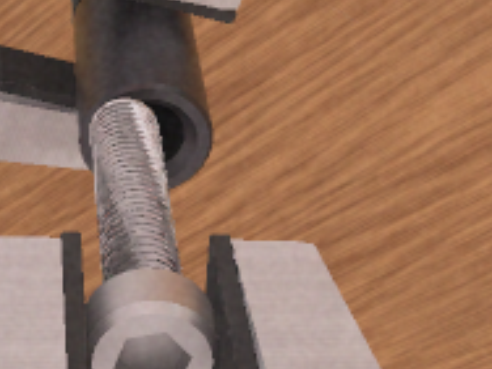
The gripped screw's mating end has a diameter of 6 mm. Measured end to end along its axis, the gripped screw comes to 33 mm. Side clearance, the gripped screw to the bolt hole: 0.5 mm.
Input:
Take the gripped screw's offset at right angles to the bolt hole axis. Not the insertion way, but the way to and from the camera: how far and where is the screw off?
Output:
3.7 mm too close to the camera

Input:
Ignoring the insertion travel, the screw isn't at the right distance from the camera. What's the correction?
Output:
Move it farther from the camera.

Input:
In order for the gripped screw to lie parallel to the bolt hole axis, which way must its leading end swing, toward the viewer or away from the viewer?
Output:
toward

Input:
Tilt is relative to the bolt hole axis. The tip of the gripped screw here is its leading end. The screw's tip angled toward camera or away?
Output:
away

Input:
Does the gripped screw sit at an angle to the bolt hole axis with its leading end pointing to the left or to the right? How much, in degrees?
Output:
left, 0.6 degrees
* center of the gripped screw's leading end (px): (124, 126)
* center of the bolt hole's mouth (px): (146, 142)
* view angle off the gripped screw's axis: 28.7 degrees
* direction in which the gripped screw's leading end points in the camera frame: [0.02, -0.42, 0.91]
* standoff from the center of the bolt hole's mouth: 2.8 mm
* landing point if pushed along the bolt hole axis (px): (122, 109)
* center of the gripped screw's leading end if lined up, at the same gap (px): (148, 159)
